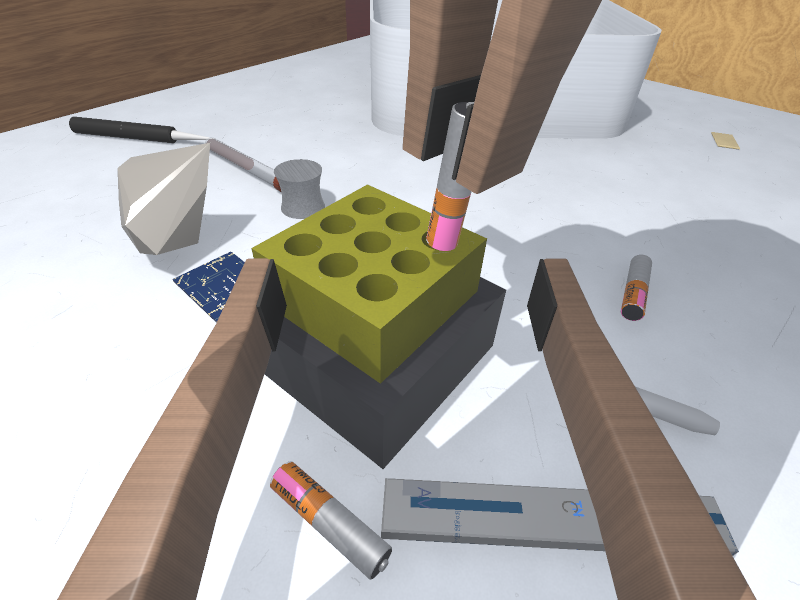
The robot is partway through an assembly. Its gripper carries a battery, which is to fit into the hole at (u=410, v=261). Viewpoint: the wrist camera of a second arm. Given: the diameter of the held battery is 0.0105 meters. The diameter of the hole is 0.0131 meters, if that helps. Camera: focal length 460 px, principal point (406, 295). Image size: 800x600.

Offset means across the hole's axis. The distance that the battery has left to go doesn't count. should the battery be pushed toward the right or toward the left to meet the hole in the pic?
toward the left
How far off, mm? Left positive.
-10 mm
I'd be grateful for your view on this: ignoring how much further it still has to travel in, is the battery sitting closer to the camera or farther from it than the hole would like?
farther
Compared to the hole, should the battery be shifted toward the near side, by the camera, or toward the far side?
Toward the near side, 3 mm.
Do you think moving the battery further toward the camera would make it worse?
No
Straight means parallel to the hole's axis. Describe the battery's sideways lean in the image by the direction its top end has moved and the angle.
Right, 5°
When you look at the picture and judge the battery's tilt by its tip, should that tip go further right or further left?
The tip should go further right.
